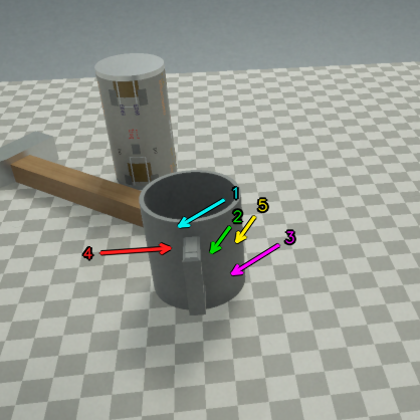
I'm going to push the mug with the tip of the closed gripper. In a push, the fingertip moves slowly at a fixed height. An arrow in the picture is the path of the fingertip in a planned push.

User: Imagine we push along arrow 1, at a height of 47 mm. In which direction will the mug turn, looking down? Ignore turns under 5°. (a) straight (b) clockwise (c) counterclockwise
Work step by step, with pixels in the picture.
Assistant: The push goes from [223, 200] to [179, 225].
In the picture, it goes mostly left.
The center of mass is at [196, 249]. Projected to the push's height, it's at [194, 238].
The push's line passes above the center of mass.
Pushing left, above the center of mass, turns it counterclockwise.
Answer: c
